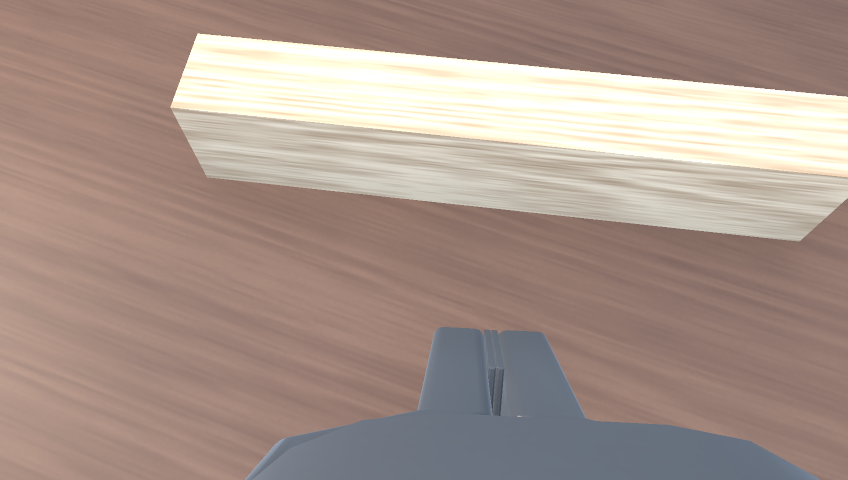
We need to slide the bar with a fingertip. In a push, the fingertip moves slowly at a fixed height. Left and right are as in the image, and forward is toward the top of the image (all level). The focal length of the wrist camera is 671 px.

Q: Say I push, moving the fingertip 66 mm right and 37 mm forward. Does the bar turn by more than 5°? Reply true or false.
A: true

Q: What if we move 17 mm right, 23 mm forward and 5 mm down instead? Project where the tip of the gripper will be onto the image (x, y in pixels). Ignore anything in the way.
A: (567, 256)
